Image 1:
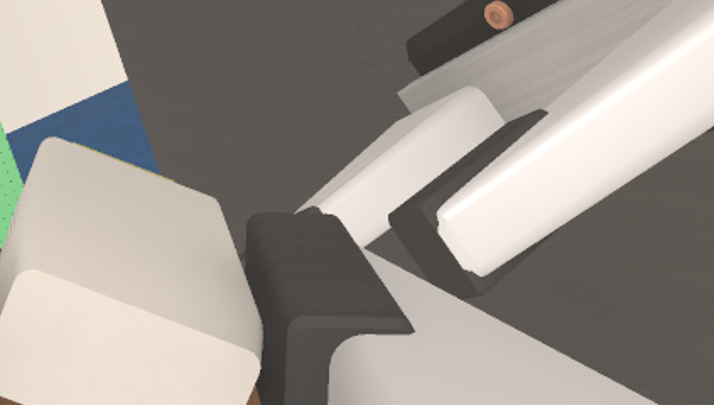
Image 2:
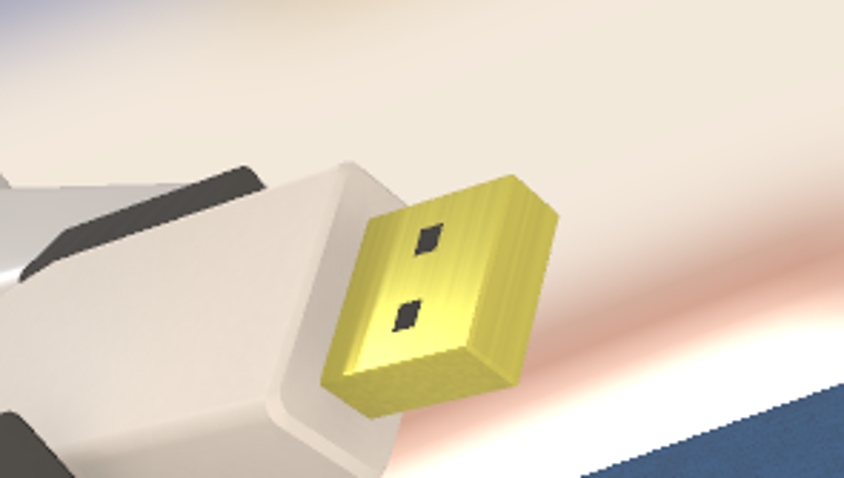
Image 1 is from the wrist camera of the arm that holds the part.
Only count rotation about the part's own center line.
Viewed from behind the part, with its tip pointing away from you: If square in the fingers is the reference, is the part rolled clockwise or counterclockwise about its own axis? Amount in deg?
clockwise, 21°
